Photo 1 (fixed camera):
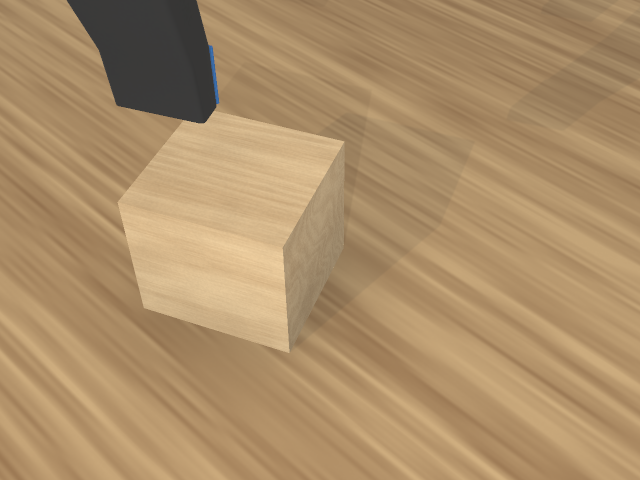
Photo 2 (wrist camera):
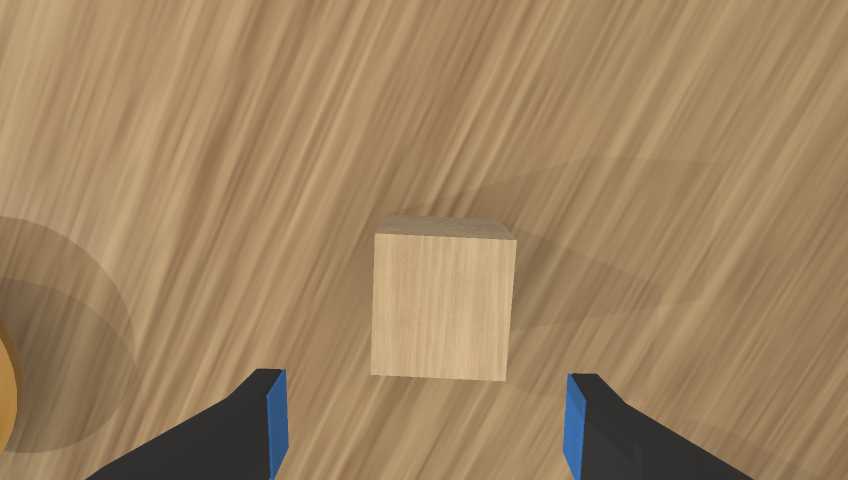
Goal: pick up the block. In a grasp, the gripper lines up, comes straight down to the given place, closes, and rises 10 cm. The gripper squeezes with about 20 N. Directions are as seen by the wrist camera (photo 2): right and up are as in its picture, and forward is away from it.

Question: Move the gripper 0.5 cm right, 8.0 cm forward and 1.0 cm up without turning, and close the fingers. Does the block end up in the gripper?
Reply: Yes
